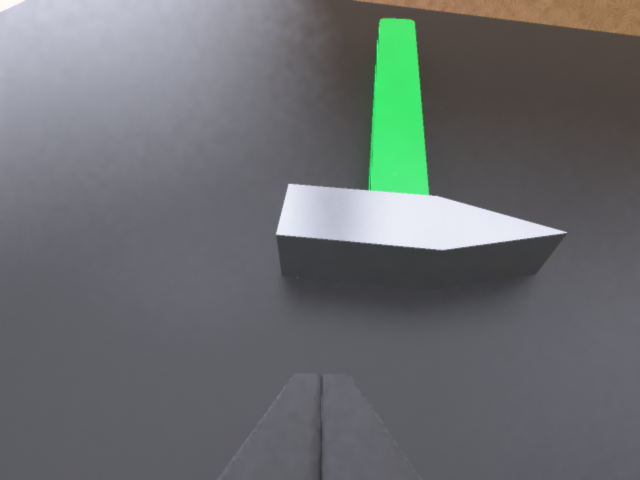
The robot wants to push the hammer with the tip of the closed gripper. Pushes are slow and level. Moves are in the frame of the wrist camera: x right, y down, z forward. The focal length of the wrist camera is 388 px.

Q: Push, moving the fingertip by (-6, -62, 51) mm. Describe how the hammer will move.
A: It slides, and turns clockwise by about 40° (seen from above).

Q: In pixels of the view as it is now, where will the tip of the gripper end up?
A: (306, 176)

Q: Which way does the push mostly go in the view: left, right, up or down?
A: up

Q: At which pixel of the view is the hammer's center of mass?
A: (389, 220)

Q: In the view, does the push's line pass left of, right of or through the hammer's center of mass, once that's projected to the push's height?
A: Left of it

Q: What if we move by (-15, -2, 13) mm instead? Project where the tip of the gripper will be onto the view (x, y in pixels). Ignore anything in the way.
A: (271, 361)

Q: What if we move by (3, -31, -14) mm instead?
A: (336, 269)

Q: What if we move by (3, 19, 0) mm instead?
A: (333, 457)

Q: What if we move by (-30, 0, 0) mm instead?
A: (206, 383)
